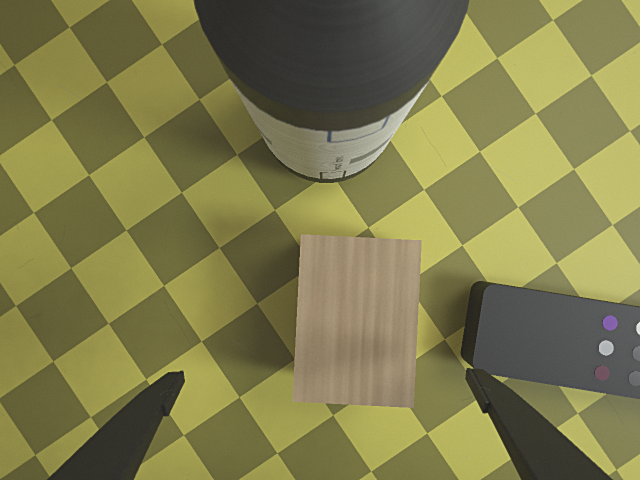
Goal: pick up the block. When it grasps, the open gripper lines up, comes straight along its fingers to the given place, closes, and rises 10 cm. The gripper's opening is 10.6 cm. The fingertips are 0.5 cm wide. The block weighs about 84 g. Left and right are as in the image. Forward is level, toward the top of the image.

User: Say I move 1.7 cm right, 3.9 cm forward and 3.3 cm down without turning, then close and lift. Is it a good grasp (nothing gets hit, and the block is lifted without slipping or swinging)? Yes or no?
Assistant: Yes
